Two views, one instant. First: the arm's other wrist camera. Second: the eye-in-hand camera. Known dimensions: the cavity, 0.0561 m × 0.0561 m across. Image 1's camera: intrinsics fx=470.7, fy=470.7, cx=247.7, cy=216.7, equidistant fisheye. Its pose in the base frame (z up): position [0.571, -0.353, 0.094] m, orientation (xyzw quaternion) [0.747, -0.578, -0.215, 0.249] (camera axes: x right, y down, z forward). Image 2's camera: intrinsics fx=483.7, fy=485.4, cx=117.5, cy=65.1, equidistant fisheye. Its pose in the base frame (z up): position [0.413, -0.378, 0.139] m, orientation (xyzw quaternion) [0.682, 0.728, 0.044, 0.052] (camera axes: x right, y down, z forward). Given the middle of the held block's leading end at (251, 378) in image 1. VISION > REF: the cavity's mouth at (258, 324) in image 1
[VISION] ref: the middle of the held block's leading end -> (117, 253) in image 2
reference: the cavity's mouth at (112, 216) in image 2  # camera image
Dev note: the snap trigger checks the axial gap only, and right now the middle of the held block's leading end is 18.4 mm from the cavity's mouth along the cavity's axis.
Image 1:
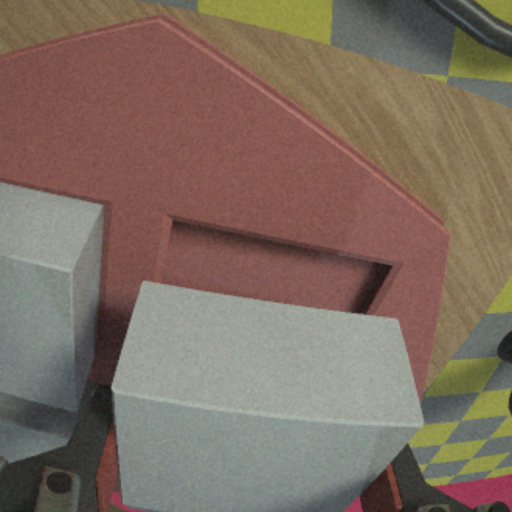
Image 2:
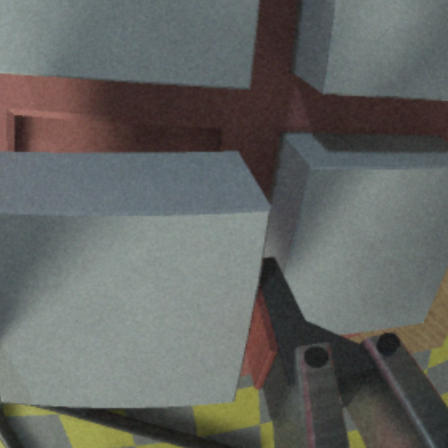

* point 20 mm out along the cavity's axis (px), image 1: (258, 383)
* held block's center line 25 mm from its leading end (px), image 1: (247, 468)
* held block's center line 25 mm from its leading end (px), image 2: (117, 319)
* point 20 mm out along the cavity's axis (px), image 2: (110, 256)
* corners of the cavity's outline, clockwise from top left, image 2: (13, 115), (224, 129), (197, 296), (17, 284)
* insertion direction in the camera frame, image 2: [0.02, -0.21, 0.98]
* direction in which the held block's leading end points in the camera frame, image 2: [0.00, -0.21, 0.98]
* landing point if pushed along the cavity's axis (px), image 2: (119, 216)
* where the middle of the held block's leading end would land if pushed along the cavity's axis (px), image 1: (251, 324)

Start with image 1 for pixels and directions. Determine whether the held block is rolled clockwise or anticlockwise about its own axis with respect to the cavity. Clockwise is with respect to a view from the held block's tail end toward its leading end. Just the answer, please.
anticlockwise

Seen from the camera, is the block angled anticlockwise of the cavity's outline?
Yes

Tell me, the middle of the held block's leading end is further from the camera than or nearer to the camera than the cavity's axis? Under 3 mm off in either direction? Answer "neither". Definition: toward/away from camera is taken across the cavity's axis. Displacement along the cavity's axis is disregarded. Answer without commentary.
neither

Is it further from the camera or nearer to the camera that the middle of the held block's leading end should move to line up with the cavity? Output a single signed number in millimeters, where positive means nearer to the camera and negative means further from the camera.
0

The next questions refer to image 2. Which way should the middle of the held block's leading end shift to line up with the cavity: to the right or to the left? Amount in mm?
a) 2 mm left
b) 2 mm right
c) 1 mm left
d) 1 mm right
a

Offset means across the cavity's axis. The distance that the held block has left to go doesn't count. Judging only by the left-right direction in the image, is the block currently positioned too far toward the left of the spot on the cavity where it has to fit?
No
